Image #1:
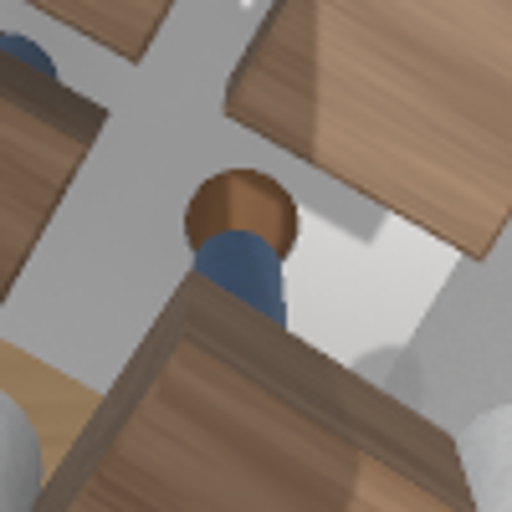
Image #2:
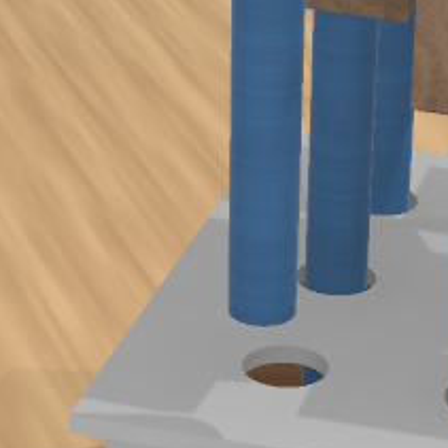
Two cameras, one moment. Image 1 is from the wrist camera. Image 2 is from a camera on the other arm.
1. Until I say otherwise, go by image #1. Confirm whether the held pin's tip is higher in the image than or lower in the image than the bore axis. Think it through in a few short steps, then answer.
Leading end at (236, 275), bore at (241, 225)
Gap along the axis ≈ 7.8 mm
Pushed straight in, it lands at (237, 256)
Its miss has a component of 31.7 px toward the bottom of the picture
Scale that way ≈ 10.79 px/mm
Offset = 31.7 / 10.79 = 2.9 mm
Answer: lower

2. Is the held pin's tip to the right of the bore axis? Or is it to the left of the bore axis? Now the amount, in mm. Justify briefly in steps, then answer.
Leading end at (236, 275), bore at (241, 225)
Gap along the axis ≈ 7.8 mm
Pushed straight in, it lands at (237, 256)
Its miss has a component of 3.4 px left
Scale that way ≈ 11.0 px/mm
Offset = 3.4 / 11.0 = 0.3 mm
Answer: left, 0.3 mm
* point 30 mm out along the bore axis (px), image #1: (236, 300)
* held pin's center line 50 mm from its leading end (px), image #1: (236, 448)
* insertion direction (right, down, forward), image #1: [0.08, -0.21, 0.98]
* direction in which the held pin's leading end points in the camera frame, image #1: [0.06, -0.21, 0.98]
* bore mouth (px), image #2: (285, 366)
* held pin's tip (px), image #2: (262, 309)
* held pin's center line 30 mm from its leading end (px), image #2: (267, 74)
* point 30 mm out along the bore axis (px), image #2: (291, 136)
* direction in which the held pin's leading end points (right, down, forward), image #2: [-0.10, 0.84, 0.53]
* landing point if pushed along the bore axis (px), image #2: (260, 367)
